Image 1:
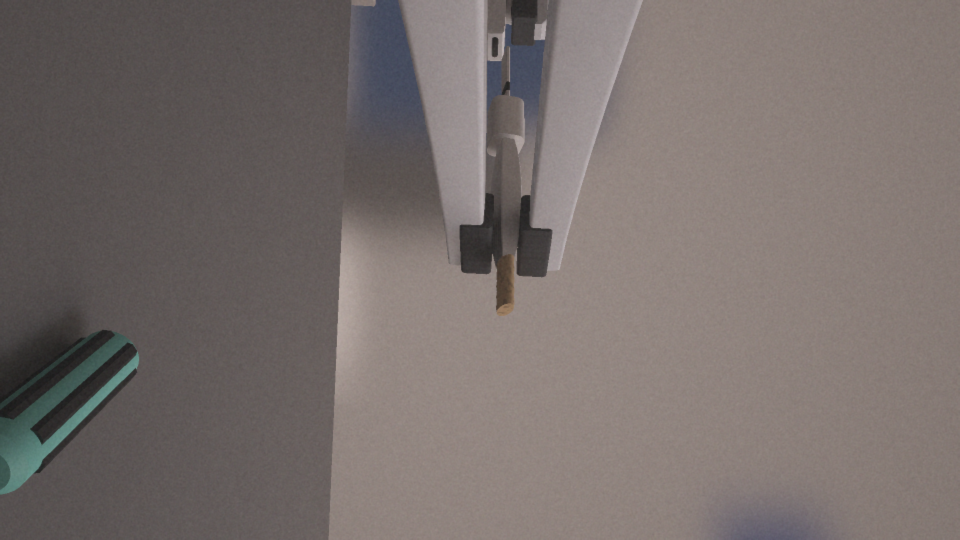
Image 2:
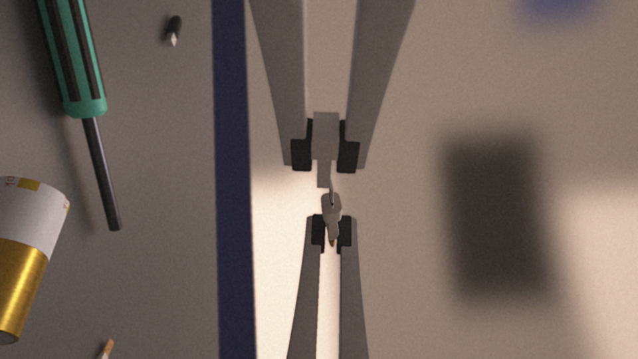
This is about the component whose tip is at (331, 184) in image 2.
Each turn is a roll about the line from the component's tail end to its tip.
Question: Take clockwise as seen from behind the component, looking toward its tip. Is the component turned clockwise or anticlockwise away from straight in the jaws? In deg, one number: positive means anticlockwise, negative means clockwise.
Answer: -14
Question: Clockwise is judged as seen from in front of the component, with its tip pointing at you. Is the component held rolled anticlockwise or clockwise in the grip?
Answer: Anticlockwise
